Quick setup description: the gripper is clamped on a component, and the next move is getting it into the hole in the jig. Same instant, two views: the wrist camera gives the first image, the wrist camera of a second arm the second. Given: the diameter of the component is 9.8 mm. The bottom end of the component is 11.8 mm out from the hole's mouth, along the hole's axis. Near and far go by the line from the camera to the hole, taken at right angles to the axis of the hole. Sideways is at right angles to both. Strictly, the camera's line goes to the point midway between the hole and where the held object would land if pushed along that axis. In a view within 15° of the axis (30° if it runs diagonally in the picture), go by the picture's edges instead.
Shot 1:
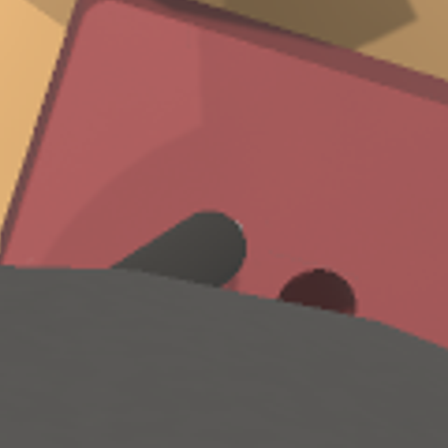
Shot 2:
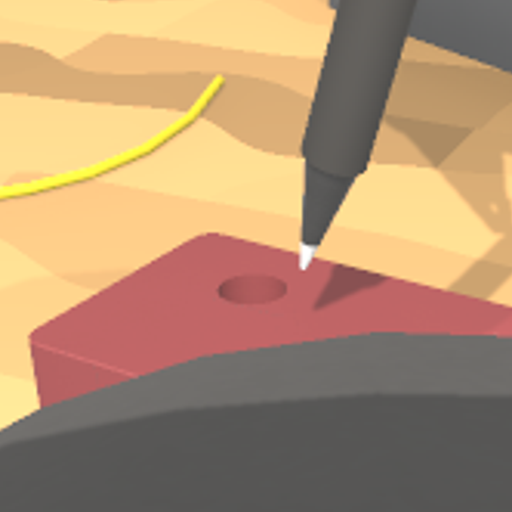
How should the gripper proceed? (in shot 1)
Swing the component's rear end 13° right and 11° away from the camera, pivoting on its leading end. Shift the component 5.4 mm right and 19.0 mm away from the camera. Then slide it straight in.
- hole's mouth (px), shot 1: (315, 308)
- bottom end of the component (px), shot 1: (238, 226)
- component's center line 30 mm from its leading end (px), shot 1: (189, 262)
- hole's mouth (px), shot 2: (252, 289)
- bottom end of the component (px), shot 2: (303, 267)
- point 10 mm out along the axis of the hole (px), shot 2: (249, 232)
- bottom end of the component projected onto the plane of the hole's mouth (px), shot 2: (305, 338)
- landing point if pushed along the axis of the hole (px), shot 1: (231, 208)
